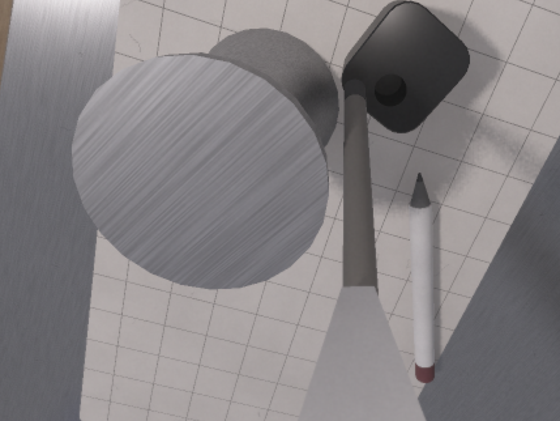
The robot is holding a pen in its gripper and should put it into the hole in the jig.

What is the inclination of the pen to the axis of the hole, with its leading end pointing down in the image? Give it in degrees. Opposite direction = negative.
-19

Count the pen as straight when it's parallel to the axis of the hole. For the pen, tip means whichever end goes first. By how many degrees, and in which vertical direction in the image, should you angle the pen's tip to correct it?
19° down

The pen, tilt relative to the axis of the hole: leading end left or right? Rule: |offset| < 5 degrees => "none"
none

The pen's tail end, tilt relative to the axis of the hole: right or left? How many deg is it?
Right, 1 degree

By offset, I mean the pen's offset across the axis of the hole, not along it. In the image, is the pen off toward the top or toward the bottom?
Top

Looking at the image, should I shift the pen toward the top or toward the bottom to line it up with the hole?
Shift it toward the bottom of the image.

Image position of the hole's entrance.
[390, 90]

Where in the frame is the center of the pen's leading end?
[354, 87]

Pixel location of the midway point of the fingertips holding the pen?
[358, 326]

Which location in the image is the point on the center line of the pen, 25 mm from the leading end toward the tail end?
[355, 125]

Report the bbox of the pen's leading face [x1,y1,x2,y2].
[346, 80, 362, 94]

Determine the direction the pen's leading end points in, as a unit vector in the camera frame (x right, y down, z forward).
[-0.01, -0.67, 0.74]

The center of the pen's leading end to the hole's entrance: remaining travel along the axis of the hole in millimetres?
Unclear when looking along the axis: about 14 to 33 mm. A look from the side would help.

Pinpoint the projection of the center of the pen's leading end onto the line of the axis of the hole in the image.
[394, 100]

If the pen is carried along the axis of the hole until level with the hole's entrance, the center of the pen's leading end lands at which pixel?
[354, 78]
